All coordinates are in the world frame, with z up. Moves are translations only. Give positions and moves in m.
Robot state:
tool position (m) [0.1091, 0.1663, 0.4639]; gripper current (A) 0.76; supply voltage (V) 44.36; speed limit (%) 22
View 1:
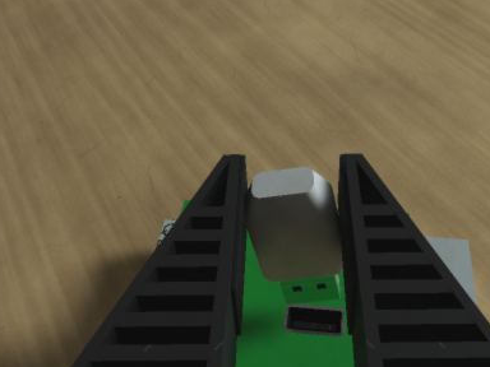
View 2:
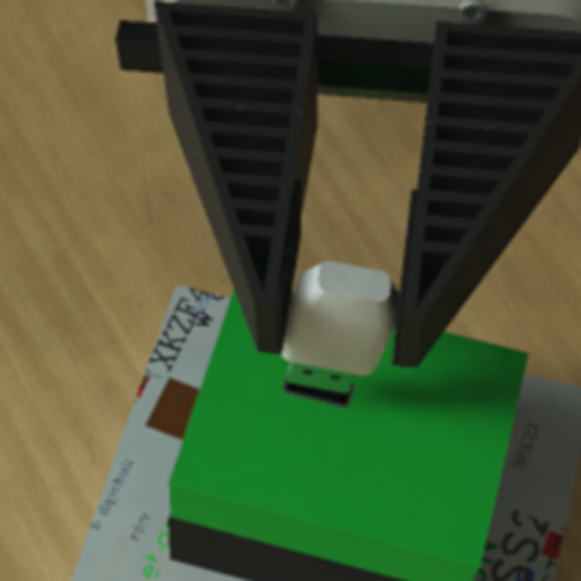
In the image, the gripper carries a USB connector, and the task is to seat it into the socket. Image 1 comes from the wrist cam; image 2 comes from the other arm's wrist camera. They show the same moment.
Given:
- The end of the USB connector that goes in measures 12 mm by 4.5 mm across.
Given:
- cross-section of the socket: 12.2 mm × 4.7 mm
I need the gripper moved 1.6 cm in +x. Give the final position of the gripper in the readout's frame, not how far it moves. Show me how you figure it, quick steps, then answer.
Now at [0.1091, 0.1663, 0.4639]
Move by [0.0160, 0.0000, 0.0000]
x: 0.1091 + 0.0160 = 0.1251
y: 0.1663 + 0.0000 = 0.1663
z: 0.4639 + 0.0000 = 0.4639
Final answer: [0.1251, 0.1663, 0.4639]
